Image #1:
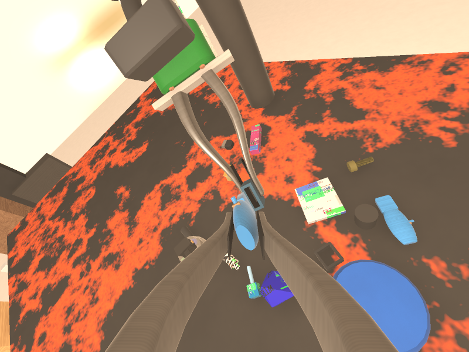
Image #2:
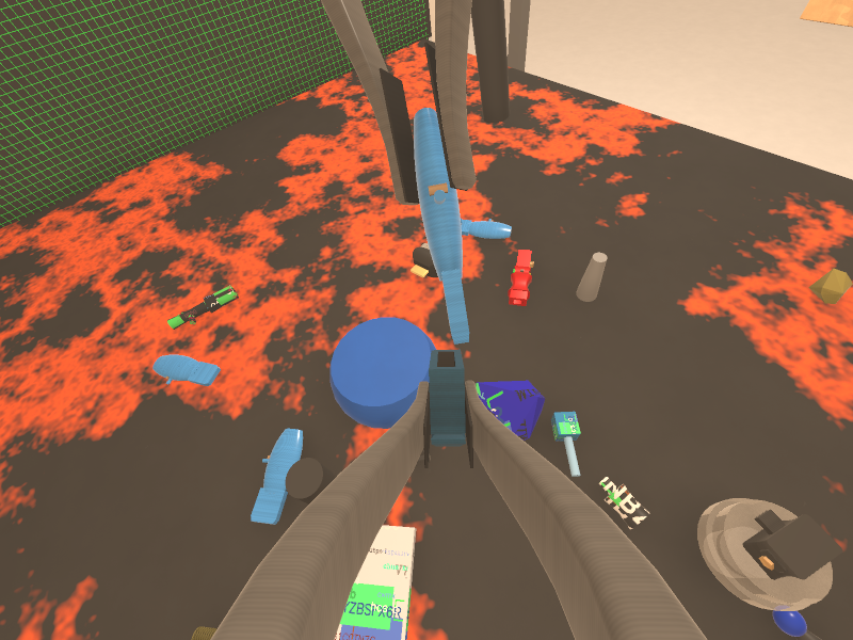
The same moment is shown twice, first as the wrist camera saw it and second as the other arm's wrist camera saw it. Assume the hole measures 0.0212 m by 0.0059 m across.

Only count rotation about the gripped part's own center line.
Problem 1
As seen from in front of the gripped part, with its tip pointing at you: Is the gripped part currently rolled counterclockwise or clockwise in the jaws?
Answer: Clockwise
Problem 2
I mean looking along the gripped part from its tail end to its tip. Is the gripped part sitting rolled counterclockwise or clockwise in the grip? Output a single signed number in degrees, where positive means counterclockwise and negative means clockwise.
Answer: 28
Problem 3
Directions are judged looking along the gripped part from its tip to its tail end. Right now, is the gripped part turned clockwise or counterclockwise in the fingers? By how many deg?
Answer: Clockwise, 28°
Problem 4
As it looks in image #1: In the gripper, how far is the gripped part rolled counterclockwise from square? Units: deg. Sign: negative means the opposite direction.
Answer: 28
